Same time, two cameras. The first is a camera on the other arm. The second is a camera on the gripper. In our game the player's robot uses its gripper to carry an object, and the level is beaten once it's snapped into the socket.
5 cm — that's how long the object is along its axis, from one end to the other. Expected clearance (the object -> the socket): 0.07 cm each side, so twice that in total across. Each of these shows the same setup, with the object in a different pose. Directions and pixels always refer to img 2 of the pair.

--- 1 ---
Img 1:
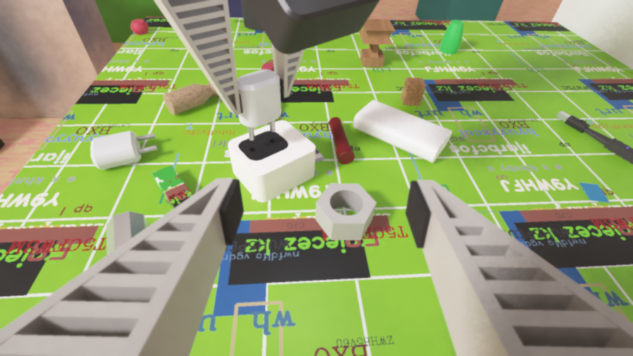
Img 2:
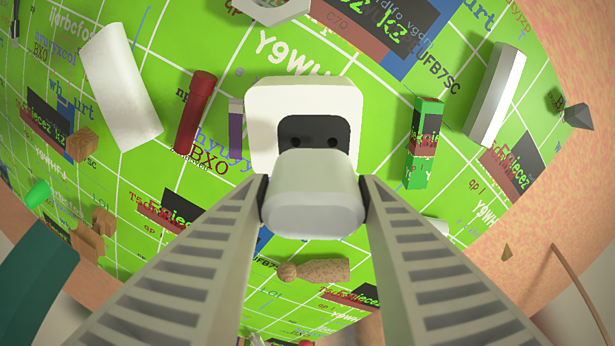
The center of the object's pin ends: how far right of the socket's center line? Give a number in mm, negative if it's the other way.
0
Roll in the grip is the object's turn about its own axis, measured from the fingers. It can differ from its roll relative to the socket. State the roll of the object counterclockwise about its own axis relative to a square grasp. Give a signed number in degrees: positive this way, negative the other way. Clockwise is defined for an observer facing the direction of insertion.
0
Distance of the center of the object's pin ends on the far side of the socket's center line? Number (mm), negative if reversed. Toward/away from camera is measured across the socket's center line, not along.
0
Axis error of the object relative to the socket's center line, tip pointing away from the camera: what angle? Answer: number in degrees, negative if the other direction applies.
0
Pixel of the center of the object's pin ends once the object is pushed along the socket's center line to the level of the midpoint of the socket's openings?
(313,142)
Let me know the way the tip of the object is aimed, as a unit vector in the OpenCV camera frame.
[0.03, -0.52, 0.85]

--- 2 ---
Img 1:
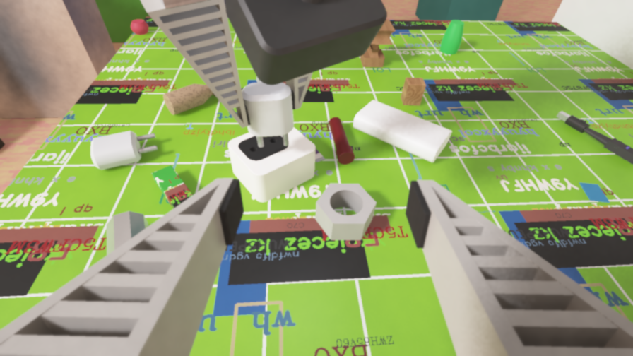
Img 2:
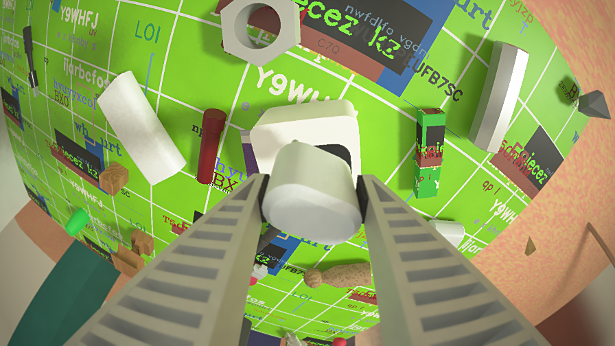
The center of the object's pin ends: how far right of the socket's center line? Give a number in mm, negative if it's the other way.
-4
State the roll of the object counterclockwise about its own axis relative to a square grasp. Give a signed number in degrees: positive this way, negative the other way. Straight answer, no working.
-25
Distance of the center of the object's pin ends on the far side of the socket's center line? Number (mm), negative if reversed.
-18
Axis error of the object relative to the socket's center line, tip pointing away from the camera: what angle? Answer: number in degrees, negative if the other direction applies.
+2
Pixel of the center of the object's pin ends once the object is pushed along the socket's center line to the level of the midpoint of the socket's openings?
(315,140)
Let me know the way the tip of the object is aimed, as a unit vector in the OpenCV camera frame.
[0.03, -0.52, 0.85]

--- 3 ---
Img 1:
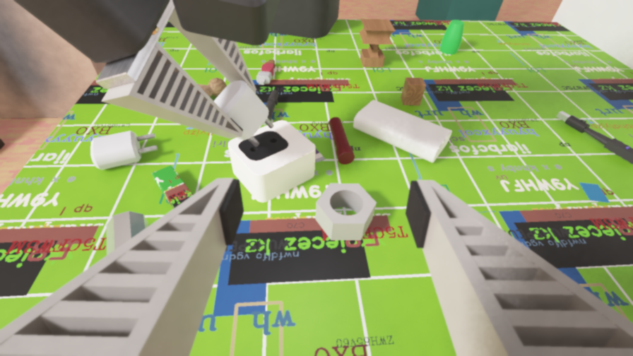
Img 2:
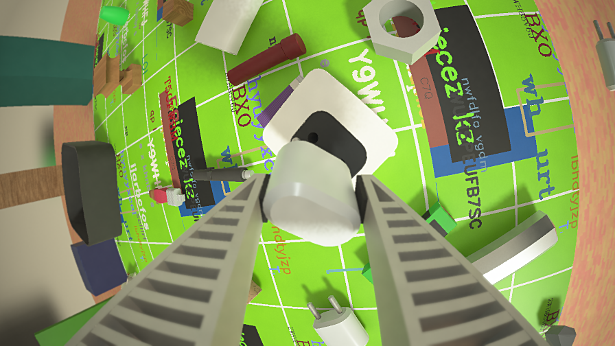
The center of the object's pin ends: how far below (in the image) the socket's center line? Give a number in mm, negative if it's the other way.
-1
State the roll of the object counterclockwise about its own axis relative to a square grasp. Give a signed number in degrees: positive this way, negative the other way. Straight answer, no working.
-31
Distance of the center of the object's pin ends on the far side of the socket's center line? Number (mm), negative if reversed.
+4
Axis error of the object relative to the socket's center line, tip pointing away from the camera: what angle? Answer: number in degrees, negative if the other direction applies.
+16
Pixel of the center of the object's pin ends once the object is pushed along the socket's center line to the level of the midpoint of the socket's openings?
(317,150)
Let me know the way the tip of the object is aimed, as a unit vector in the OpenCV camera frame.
[0.03, -0.52, 0.85]

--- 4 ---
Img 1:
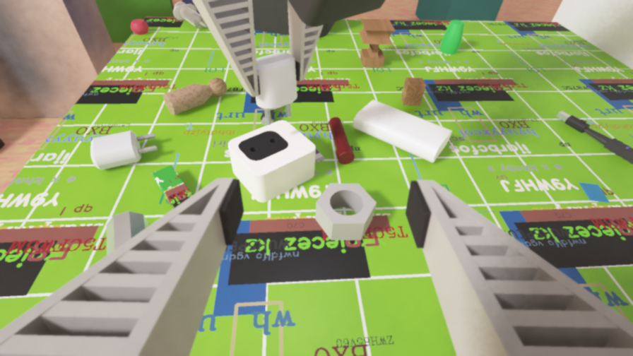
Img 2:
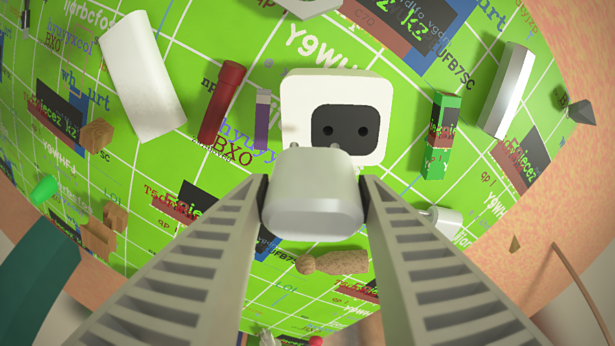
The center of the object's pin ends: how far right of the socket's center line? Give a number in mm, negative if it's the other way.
-17
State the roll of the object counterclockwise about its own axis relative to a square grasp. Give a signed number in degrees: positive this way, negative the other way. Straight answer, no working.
-1
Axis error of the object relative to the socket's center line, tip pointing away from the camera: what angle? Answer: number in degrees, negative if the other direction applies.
-5
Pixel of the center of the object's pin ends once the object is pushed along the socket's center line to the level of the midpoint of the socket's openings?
(314,132)
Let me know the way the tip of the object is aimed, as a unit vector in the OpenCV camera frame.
[0.04, -0.60, 0.80]

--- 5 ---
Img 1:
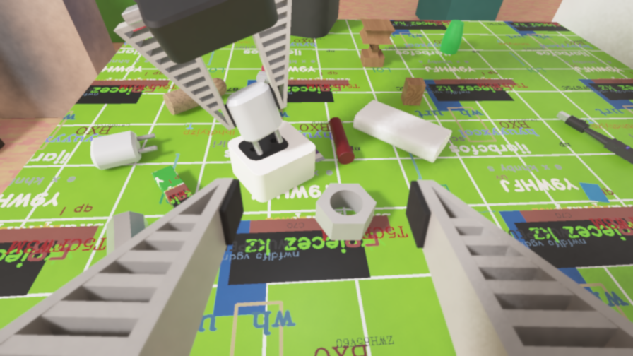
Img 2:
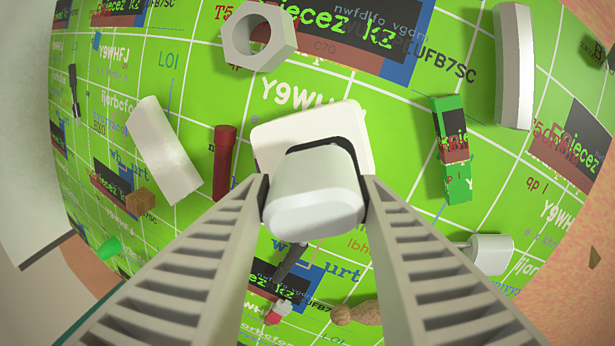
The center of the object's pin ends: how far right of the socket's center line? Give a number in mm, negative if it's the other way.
-3
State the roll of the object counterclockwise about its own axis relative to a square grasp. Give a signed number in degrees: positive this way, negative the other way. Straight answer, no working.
+15
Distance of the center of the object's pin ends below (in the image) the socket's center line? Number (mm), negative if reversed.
-10
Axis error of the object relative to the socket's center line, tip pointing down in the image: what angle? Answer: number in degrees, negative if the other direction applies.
-10
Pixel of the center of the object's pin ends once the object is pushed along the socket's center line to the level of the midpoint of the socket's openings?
(315,148)
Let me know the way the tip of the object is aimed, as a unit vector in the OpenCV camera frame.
[0.03, -0.52, 0.85]
